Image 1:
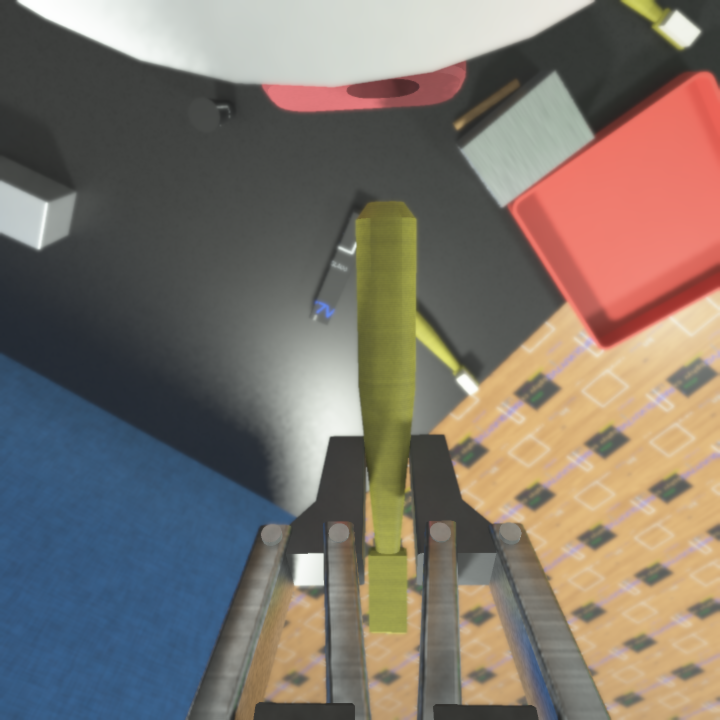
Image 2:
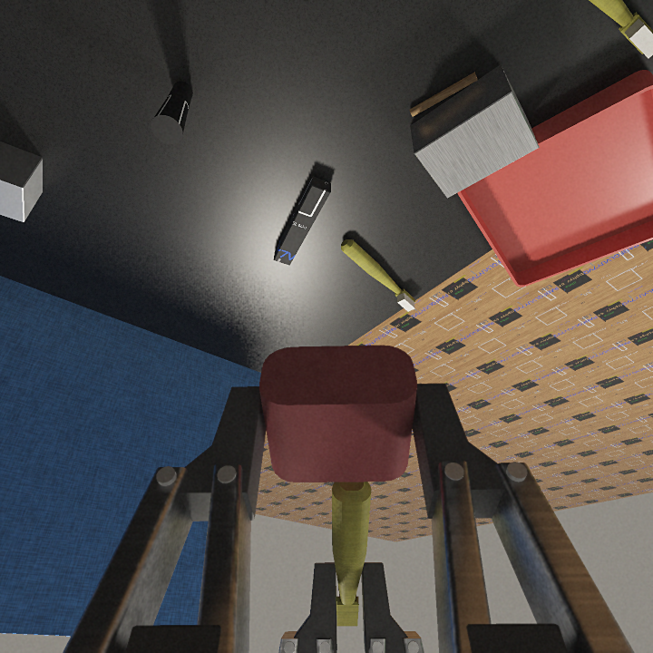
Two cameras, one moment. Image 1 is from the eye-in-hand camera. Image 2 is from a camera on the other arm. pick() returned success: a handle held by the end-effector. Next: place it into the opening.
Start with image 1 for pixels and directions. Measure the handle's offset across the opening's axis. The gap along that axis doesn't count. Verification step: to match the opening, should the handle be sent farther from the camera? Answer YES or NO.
NO

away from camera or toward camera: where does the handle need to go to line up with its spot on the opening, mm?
toward camera, 7 mm

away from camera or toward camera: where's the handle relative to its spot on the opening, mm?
away from camera, 7 mm
